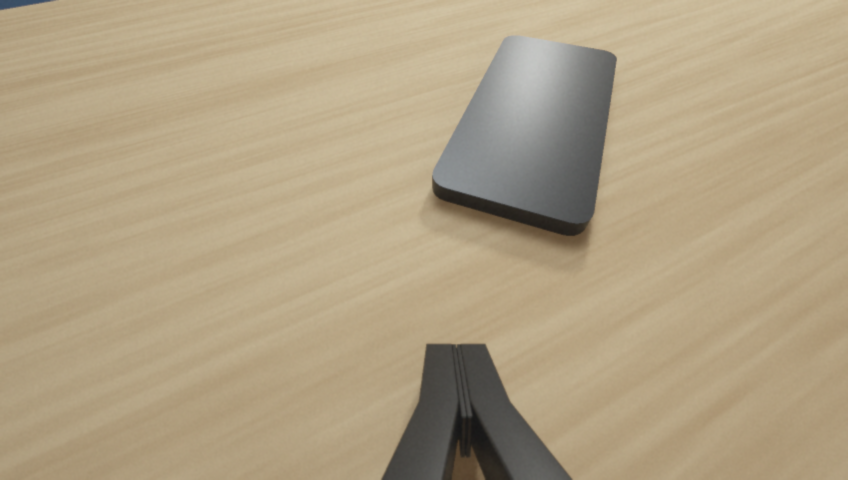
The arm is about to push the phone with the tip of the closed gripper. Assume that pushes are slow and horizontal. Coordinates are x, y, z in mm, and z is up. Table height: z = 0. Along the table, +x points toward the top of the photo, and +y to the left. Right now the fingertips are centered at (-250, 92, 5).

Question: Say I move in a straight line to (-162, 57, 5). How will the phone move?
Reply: It slides along with almost no turn.

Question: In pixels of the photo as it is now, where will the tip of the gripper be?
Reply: (514, 179)

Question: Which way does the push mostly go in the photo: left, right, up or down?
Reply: up

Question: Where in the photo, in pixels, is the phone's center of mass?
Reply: (536, 113)

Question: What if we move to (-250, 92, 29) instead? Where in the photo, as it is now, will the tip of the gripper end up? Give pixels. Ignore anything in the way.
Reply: (461, 335)

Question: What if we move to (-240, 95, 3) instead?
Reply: (443, 332)
